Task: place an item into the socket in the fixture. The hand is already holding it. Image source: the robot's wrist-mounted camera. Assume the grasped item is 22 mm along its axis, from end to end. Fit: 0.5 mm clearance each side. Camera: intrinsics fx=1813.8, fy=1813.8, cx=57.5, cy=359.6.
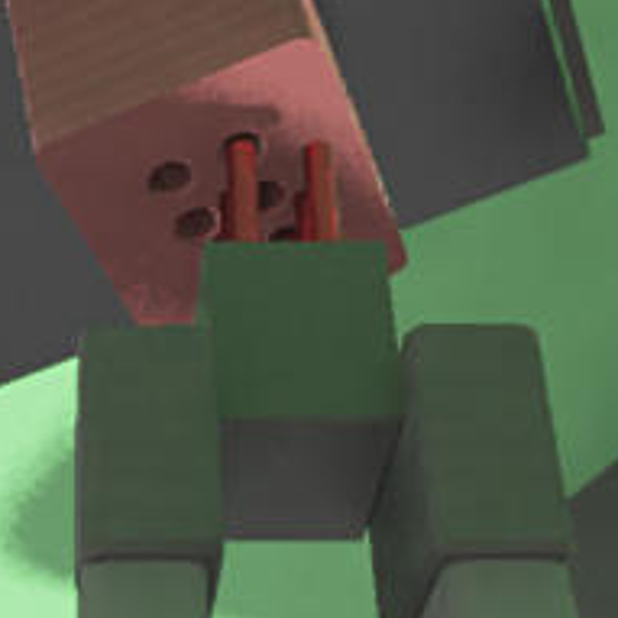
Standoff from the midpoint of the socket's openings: 1 mm

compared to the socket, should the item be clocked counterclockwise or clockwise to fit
counterclockwise

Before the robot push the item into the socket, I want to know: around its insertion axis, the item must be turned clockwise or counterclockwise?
Counterclockwise
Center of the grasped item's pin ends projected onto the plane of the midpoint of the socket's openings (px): (265, 181)
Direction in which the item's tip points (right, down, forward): [-0.01, -0.85, 0.52]
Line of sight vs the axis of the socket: 46°

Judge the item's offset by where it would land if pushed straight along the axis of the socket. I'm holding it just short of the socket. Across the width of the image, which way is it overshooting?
To the right.
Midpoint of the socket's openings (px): (231, 212)

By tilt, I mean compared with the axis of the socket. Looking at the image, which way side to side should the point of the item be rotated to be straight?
Left
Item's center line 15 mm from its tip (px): (286, 385)
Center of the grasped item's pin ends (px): (270, 196)

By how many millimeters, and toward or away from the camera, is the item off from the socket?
2 mm toward the camera.

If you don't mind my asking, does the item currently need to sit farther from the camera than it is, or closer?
farther

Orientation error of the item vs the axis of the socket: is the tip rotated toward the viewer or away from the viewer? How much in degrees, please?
7° toward
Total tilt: 12°
